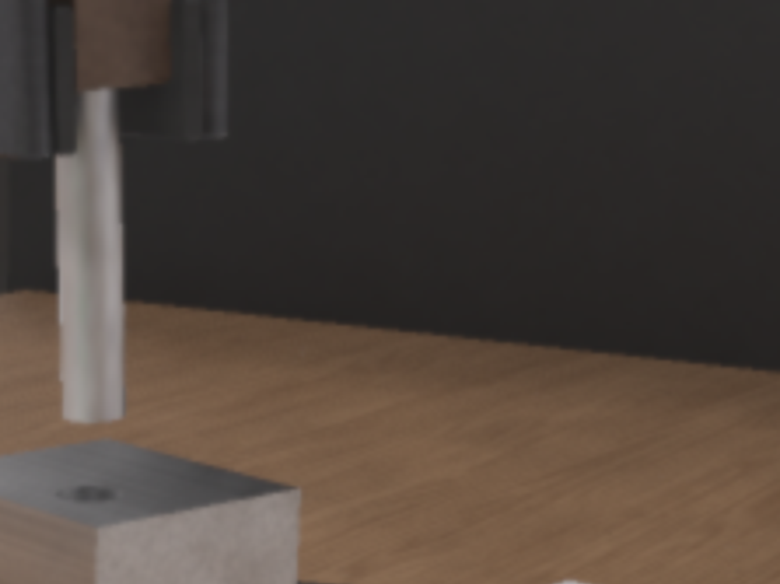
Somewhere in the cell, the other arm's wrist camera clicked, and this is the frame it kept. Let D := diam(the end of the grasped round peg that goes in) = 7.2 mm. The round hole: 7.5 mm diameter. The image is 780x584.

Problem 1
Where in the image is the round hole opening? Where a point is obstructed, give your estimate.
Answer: x=89, y=494

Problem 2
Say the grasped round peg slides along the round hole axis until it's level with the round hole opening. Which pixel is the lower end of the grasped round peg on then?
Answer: x=93, y=490

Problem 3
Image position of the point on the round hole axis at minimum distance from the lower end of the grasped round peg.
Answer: x=90, y=418

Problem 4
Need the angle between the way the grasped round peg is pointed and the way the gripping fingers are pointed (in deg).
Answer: 0

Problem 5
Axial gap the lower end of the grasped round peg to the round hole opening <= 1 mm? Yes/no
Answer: No

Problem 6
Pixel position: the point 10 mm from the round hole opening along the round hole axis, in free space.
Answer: x=90, y=409

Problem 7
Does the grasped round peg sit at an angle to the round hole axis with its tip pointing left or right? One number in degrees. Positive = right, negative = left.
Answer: 2

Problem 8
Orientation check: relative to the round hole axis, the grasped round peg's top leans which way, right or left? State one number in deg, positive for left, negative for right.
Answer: 2

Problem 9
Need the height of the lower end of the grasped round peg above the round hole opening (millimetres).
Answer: 9

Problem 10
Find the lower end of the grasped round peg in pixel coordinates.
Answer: x=94, y=415

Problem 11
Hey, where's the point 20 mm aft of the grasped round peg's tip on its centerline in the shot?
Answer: x=89, y=242
